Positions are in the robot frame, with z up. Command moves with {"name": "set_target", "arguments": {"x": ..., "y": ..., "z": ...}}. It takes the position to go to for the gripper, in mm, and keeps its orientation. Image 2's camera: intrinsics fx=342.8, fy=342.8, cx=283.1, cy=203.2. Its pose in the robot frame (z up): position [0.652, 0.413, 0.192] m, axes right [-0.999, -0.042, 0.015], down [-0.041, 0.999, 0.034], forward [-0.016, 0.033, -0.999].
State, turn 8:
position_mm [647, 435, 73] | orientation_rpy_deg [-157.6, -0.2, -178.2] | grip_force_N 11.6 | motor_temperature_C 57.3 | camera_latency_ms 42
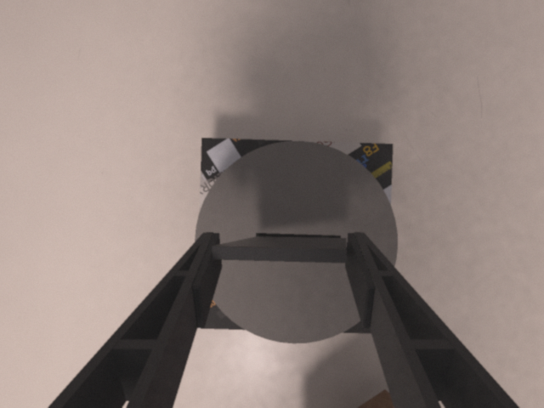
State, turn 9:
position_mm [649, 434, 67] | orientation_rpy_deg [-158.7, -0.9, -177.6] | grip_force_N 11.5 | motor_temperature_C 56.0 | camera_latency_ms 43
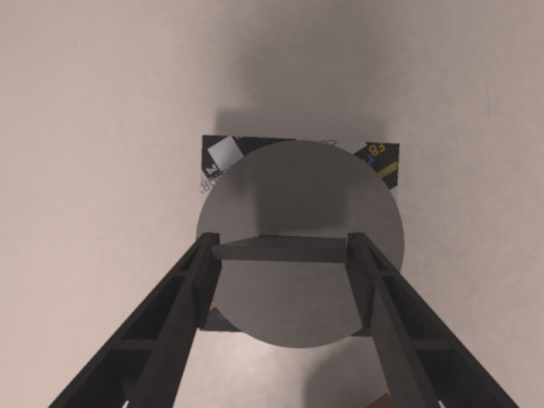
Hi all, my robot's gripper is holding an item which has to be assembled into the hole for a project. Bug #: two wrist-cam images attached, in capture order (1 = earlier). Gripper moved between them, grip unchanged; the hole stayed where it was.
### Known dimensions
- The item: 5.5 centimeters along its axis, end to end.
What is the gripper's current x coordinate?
649
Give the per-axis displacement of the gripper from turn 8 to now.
[2, -1, -6]
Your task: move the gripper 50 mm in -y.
{"name": "set_target", "arguments": {"x": 649, "y": 384, "z": 67}}
